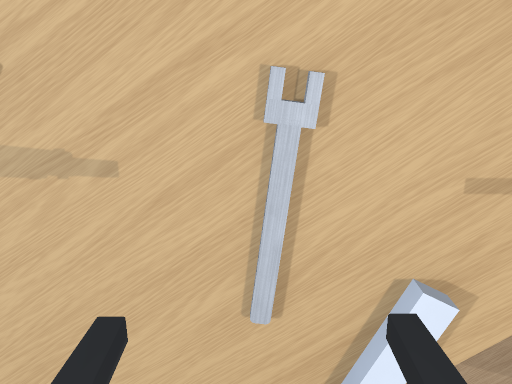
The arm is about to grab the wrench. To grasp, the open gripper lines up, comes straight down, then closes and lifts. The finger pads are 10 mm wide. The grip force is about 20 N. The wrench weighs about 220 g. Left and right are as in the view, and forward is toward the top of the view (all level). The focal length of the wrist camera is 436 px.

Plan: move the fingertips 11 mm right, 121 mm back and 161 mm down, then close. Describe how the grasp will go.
The fingers miss it, and close on air.

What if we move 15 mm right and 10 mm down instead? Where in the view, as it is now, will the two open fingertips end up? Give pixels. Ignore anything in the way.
(179, 312) and (423, 310)

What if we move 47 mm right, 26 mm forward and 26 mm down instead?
(270, 223) and (501, 220)
